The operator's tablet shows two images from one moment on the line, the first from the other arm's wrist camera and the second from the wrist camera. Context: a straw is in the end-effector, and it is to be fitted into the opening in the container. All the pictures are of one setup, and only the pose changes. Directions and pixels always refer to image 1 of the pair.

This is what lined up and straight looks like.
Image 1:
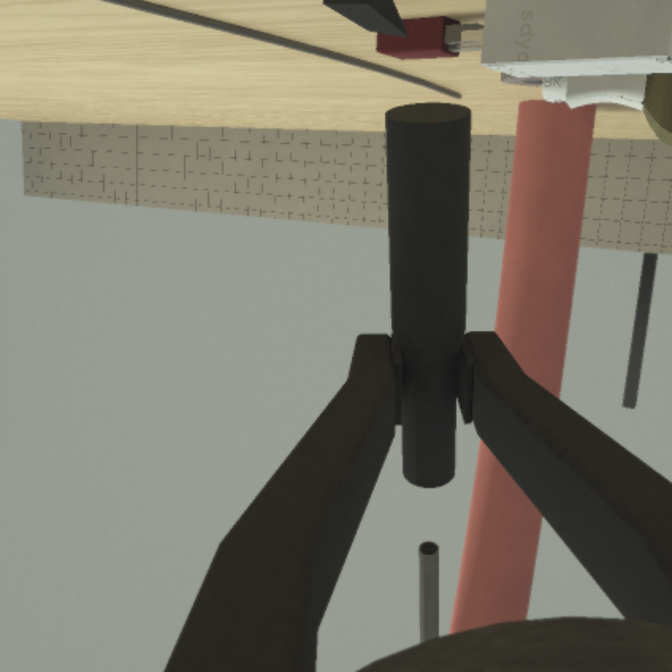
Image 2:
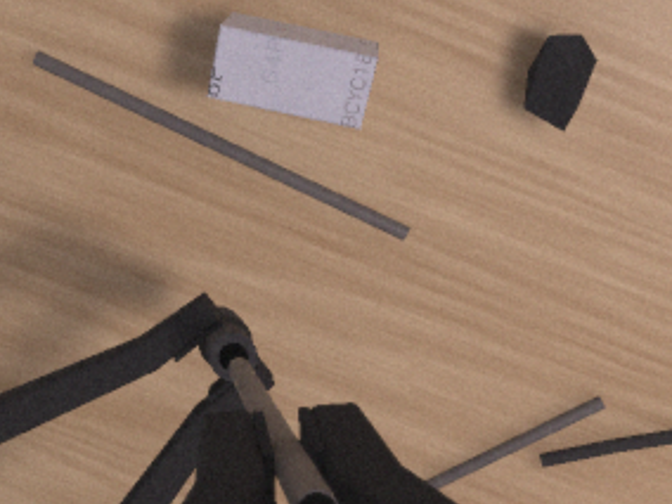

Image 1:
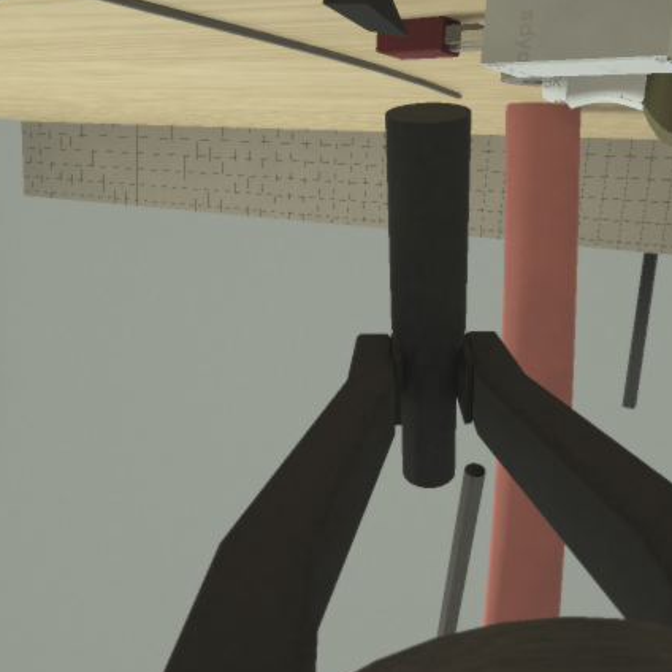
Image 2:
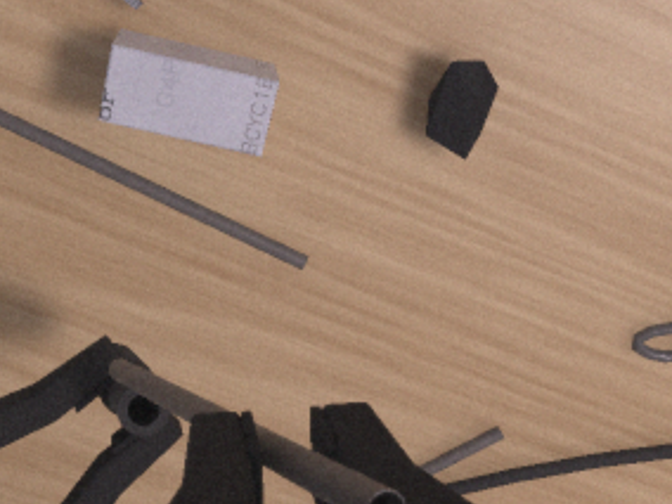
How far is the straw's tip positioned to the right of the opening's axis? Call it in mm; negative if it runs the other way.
10.9

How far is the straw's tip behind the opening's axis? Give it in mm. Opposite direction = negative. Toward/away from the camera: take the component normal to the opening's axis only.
3.3

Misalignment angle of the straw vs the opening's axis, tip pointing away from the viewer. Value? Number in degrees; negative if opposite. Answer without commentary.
-5

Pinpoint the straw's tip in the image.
(475, 470)

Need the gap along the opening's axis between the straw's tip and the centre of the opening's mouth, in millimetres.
1.9 mm

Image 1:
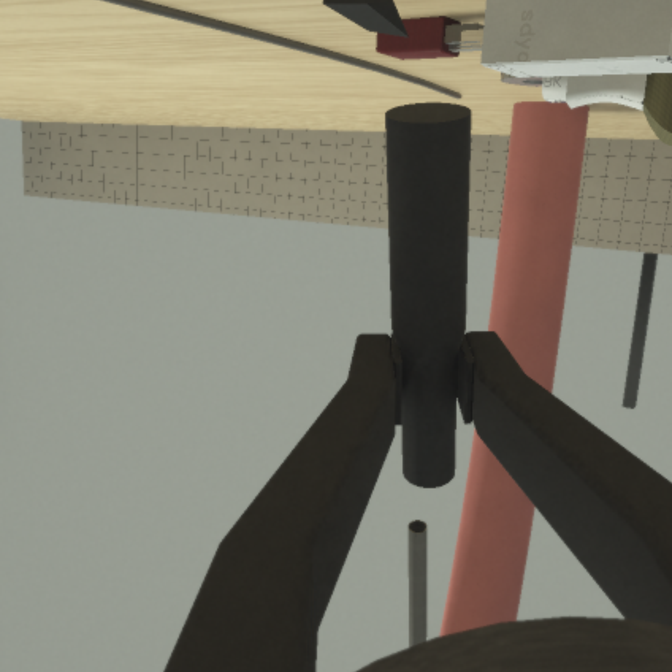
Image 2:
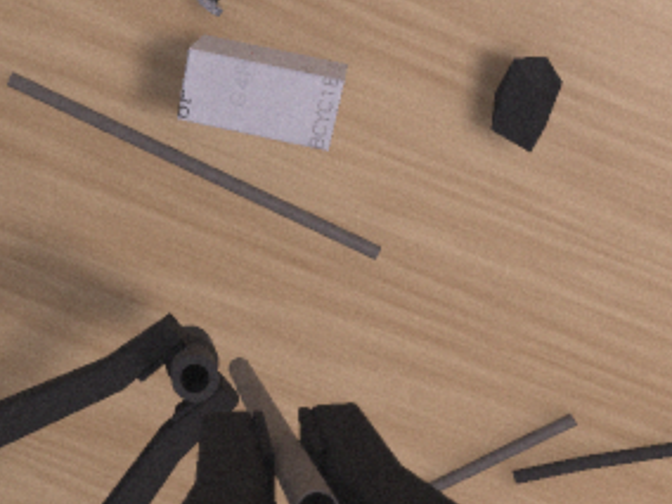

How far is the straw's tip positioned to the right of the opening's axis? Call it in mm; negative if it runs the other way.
-2.9

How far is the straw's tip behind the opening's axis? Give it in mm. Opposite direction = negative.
10.9

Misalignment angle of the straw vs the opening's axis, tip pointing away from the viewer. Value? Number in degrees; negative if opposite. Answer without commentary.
0

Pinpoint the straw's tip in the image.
(417, 526)

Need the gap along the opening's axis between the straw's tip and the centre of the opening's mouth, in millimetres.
27.3 mm

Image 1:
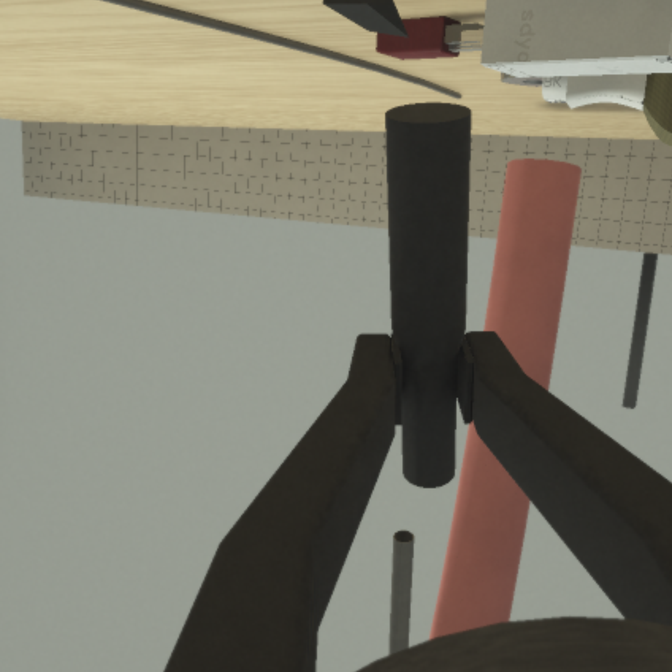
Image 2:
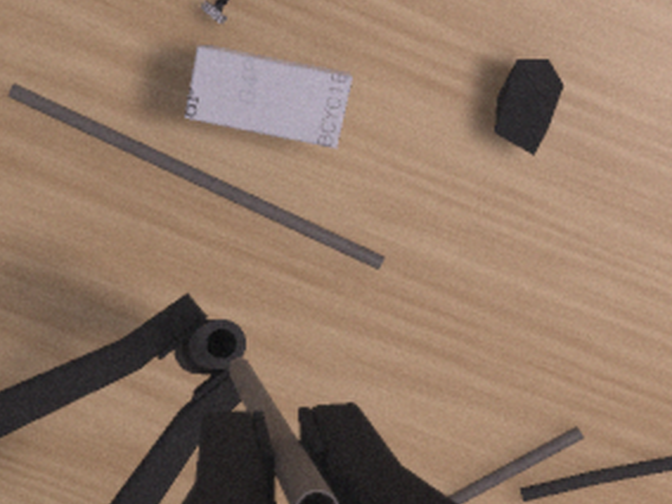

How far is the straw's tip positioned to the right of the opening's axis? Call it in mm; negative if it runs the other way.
-6.2

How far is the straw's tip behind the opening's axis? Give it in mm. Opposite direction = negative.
-2.4

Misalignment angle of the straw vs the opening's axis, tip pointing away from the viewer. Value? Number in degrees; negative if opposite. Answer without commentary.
6

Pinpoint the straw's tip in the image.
(403, 536)

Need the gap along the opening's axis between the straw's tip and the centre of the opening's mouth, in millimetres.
18.4 mm

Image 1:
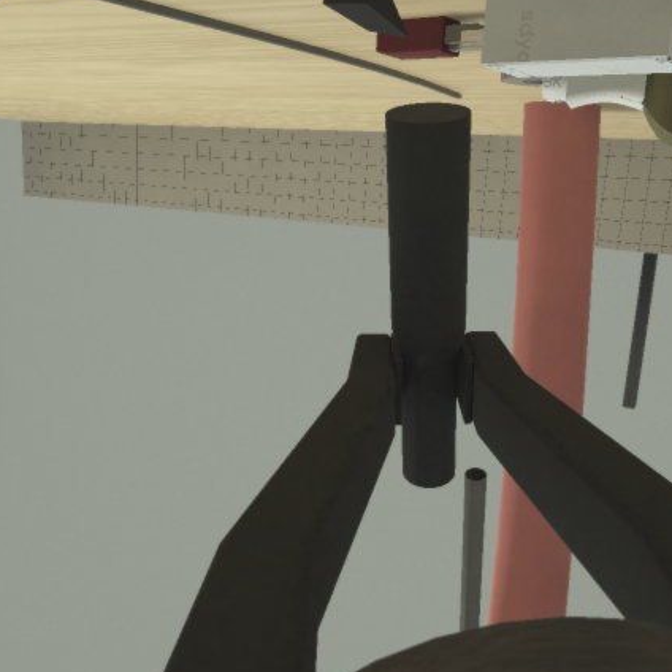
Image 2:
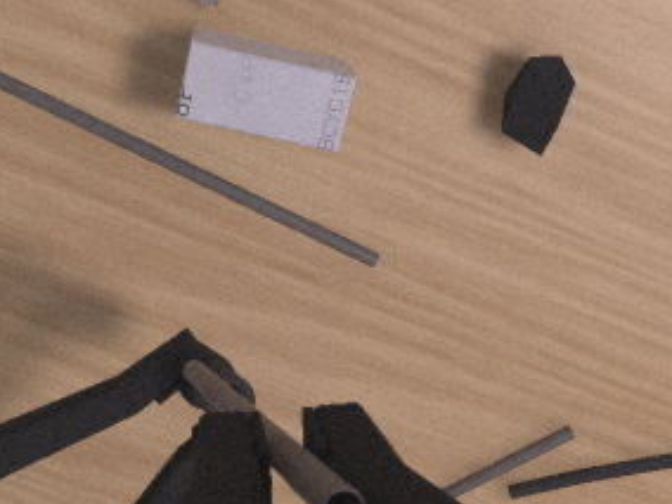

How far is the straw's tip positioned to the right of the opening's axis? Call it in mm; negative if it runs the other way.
11.0

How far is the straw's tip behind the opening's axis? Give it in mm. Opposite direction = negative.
-0.4

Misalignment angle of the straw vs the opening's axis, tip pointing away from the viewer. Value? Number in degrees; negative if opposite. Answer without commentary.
0

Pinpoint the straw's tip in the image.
(475, 474)

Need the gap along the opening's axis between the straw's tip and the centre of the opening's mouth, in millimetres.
0.2 mm

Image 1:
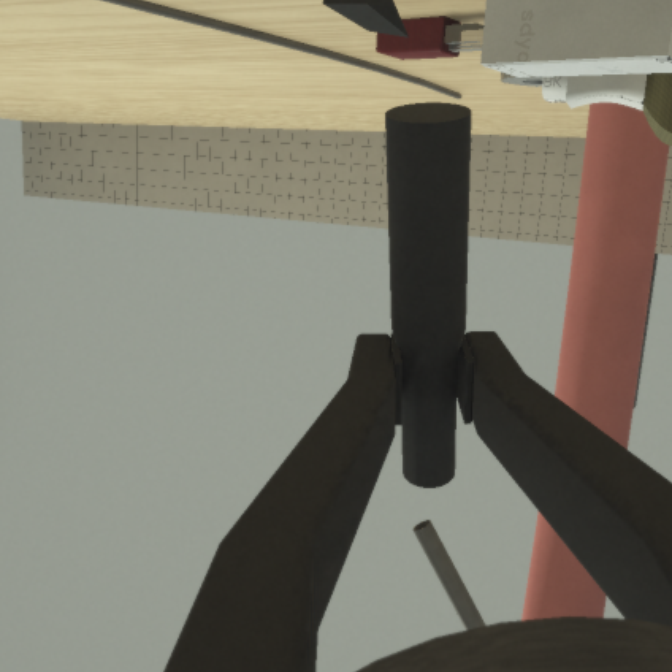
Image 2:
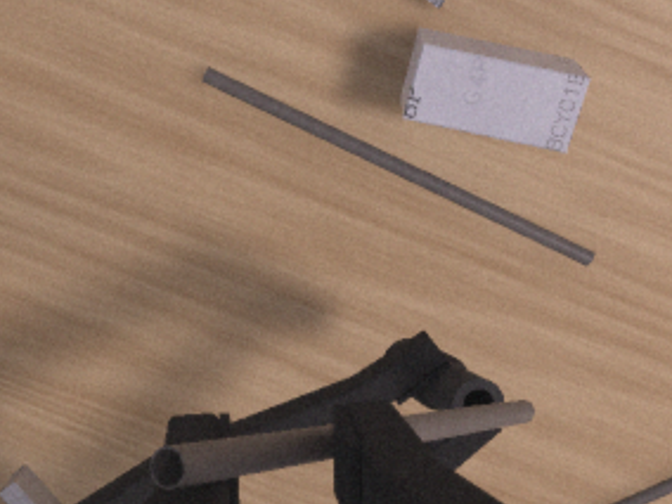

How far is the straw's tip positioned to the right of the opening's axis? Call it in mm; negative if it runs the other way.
-1.8

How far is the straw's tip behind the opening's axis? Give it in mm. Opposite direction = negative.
4.1

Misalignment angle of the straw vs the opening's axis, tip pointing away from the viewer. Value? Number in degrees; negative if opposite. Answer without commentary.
22

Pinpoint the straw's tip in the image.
(421, 525)

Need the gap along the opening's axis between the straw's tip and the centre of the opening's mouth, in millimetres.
20.8 mm
